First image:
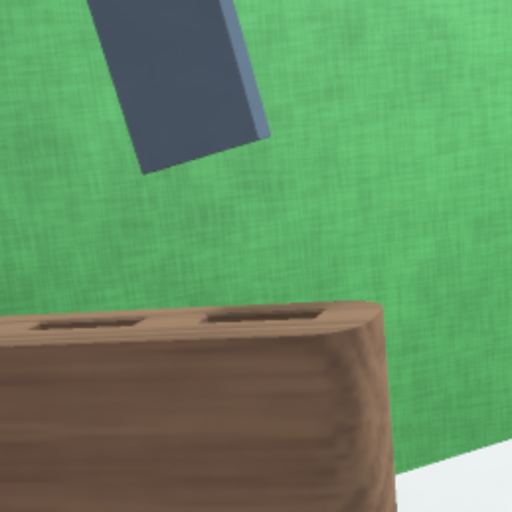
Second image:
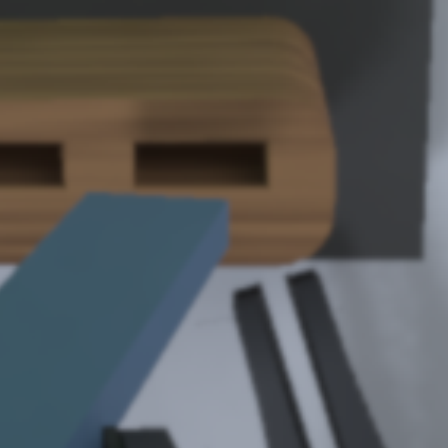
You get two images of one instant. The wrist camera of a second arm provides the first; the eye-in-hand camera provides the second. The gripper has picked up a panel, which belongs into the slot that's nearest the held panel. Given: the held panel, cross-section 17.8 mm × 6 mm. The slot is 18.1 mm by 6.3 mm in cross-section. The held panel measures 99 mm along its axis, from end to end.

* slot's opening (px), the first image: (258, 316)
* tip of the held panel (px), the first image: (207, 156)
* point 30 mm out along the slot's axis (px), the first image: (234, 96)
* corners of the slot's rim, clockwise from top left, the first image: (192, 323), (207, 314), (323, 309), (312, 318)
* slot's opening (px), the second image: (199, 165)
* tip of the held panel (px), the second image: (157, 218)
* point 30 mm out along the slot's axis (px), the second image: (194, 232)
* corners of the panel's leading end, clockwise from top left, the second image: (88, 191), (229, 199), (228, 245), (89, 236)
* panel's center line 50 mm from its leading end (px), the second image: (39, 373)
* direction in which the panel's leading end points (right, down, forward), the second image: [0.33, -0.30, 0.89]
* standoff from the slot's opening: 22.6 mm
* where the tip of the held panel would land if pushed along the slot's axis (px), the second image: (164, 169)
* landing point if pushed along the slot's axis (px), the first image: (226, 318)
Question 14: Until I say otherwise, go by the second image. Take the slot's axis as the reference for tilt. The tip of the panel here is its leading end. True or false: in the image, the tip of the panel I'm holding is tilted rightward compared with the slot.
True
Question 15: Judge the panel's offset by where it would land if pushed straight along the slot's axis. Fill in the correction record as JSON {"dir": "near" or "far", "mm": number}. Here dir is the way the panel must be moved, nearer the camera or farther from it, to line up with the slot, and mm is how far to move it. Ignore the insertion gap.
{"dir": "near", "mm": 1.0}
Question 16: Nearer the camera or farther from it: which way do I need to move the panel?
Nearer the camera.
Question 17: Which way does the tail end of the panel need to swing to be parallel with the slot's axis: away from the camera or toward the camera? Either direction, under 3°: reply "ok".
ok
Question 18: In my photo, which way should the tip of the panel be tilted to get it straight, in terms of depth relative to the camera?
Away from the camera
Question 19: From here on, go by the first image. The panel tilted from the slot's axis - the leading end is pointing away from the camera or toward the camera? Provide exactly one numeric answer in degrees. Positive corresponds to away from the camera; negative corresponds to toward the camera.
-3
